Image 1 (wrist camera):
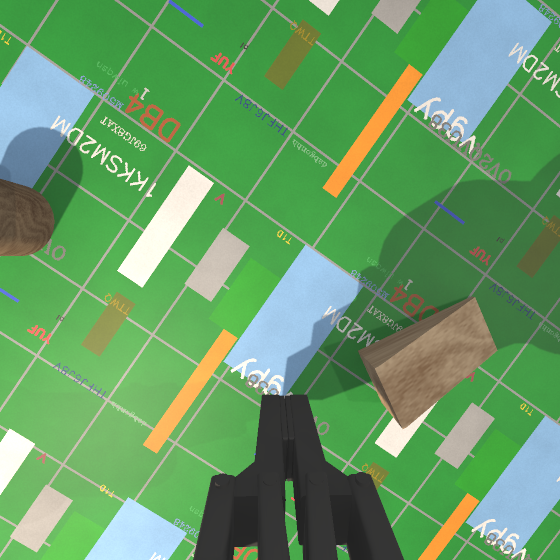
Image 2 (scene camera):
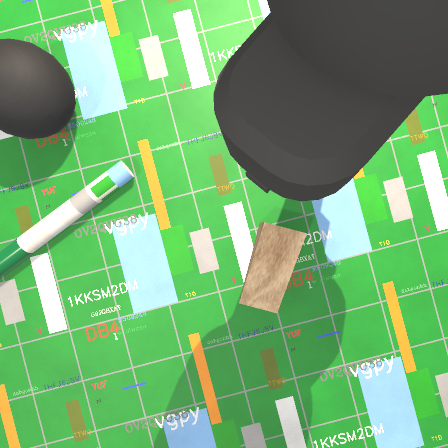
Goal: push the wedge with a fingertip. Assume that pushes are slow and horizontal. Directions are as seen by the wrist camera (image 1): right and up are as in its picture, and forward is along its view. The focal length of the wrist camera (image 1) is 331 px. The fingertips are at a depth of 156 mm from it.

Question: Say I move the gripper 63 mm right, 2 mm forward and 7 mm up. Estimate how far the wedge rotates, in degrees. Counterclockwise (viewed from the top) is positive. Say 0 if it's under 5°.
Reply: 11

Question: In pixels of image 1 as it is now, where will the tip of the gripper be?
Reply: (415, 397)

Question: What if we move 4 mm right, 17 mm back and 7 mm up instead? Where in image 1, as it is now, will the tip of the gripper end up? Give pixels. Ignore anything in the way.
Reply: (294, 412)

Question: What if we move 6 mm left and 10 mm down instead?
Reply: (271, 434)

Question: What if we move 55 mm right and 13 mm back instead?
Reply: (410, 426)

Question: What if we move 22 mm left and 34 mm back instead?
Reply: (224, 451)

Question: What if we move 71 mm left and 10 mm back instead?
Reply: (124, 422)
